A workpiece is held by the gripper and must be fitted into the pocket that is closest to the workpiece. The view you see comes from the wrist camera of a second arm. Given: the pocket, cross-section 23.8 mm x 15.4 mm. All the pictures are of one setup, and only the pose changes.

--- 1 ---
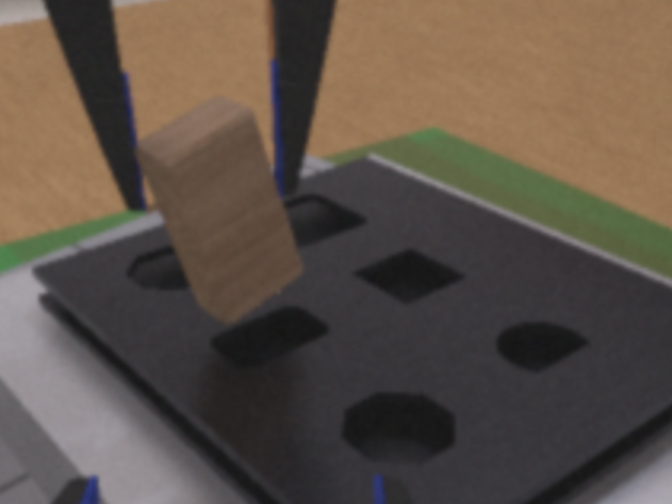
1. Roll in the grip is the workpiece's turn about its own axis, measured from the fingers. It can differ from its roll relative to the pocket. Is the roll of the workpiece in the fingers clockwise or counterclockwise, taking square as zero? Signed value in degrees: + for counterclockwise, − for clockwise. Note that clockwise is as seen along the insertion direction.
28
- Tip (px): (251, 288)
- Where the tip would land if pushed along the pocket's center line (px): (254, 324)

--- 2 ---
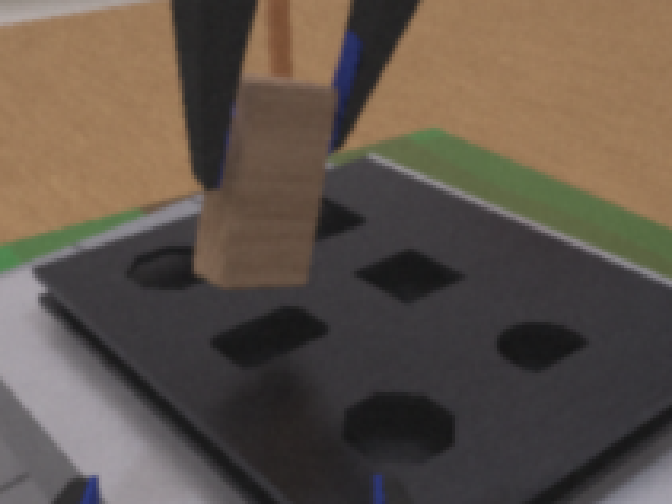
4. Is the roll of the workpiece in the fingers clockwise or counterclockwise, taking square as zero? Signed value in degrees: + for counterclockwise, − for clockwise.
1
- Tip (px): (250, 279)
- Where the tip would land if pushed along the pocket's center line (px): (254, 341)

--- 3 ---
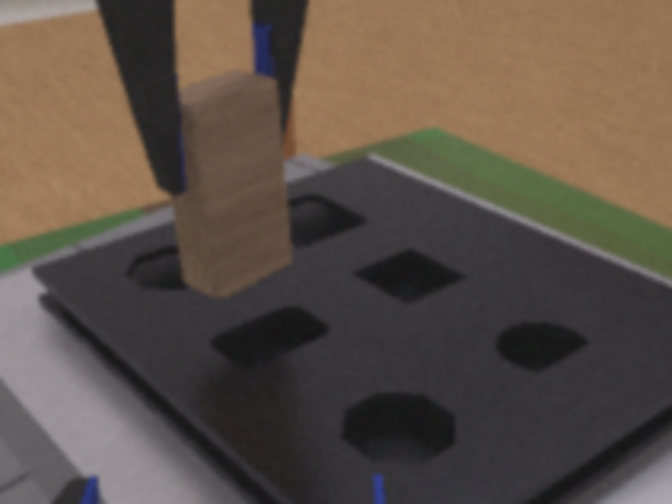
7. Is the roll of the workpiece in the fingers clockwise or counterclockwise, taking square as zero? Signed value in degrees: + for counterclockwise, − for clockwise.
-1
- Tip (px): (239, 273)
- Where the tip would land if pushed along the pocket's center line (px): (243, 324)

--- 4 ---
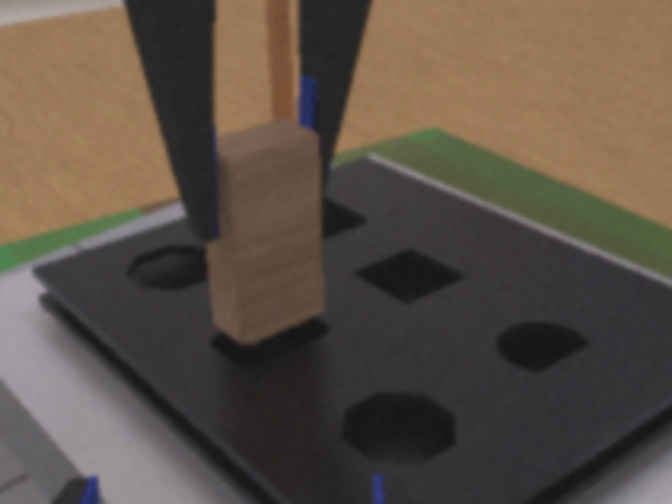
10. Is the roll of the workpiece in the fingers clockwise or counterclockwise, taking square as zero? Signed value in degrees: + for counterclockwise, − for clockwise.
0
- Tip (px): (269, 318)
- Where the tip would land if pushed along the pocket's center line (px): (270, 335)

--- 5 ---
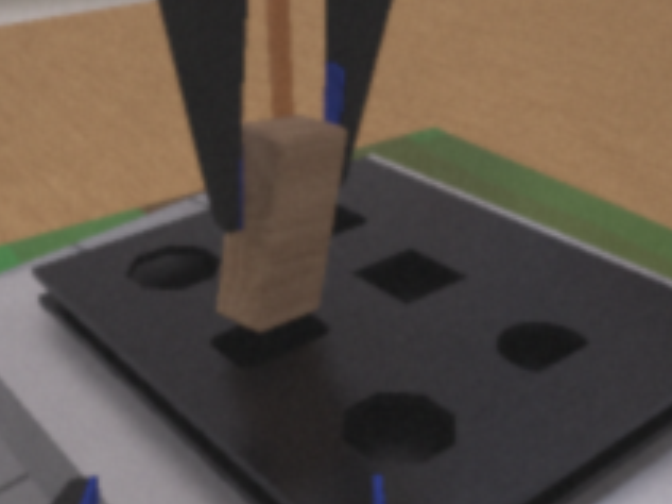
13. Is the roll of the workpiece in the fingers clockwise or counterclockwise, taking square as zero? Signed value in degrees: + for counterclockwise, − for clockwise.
8
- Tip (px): (268, 311)
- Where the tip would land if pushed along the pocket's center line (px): (269, 330)
